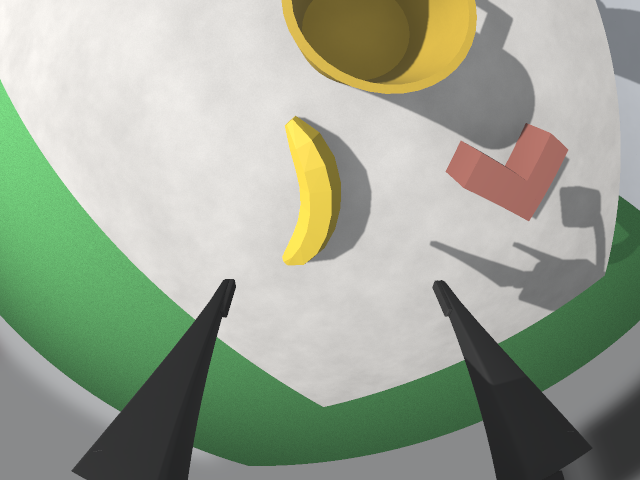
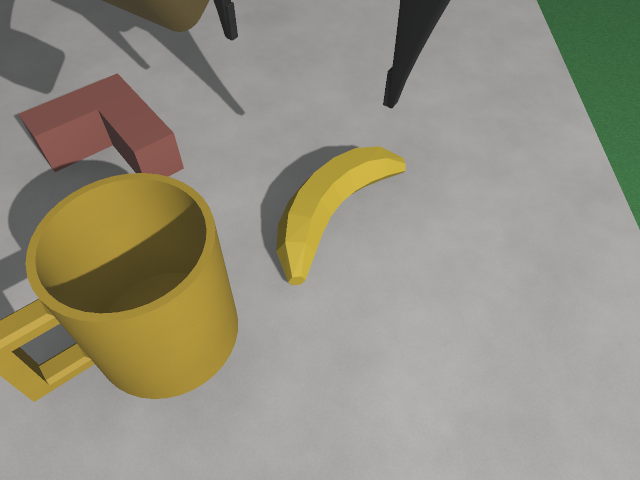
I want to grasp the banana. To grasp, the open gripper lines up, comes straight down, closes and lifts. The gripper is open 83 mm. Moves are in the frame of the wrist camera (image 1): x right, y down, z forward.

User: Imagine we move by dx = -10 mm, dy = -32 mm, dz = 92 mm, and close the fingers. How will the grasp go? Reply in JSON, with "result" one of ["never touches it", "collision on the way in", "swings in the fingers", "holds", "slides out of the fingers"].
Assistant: {"result": "holds"}

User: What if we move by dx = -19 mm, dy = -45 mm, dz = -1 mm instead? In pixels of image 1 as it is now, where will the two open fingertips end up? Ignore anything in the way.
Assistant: (194, 175) and (391, 176)

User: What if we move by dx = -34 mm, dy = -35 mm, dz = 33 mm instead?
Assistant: (195, 208) and (346, 209)
